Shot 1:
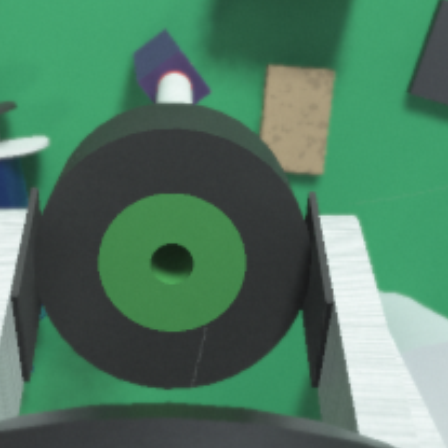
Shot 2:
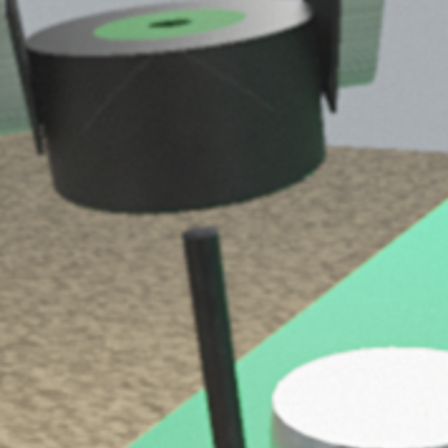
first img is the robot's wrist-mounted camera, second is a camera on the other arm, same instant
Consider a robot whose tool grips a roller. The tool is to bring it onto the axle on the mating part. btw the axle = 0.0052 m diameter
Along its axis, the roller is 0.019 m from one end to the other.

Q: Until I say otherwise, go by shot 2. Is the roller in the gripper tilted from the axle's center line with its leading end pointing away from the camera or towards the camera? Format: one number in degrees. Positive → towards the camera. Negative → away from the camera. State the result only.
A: 0.0
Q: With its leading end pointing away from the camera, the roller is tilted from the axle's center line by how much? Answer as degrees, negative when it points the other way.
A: 0.0
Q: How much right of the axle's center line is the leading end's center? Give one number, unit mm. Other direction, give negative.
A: 0
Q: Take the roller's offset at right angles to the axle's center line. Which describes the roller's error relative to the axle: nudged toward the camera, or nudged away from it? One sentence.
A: It's nudged away from the camera.
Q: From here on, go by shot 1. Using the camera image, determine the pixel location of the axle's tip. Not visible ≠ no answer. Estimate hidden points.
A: (172, 211)
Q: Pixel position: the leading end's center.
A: (172, 219)
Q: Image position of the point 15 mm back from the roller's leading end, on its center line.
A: (172, 253)
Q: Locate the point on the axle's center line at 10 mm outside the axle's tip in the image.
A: (172, 231)
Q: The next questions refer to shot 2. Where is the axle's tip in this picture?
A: (200, 232)
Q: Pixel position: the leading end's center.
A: (191, 171)
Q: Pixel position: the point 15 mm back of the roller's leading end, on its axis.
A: (174, 55)
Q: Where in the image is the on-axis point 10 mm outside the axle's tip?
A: (190, 159)
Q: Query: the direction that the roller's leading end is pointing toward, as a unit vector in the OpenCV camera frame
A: [0.09, 0.87, 0.48]
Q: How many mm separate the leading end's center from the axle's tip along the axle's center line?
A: 8 mm
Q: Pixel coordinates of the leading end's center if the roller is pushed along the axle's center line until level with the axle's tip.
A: (199, 229)
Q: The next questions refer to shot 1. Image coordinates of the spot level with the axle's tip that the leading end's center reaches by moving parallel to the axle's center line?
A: (172, 204)
